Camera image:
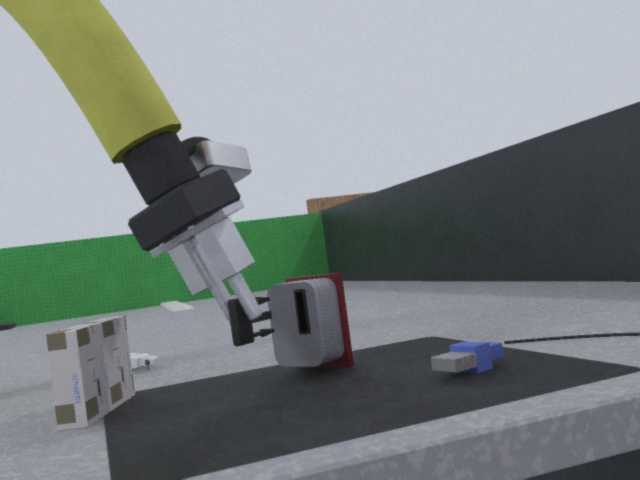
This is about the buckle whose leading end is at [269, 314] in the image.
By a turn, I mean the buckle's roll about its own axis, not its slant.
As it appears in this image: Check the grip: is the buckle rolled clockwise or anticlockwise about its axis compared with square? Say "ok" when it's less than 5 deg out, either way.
clockwise

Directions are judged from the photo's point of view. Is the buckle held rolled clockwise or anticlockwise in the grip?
clockwise

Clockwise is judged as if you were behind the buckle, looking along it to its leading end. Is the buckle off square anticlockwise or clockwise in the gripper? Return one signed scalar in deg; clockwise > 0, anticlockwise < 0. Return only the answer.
14
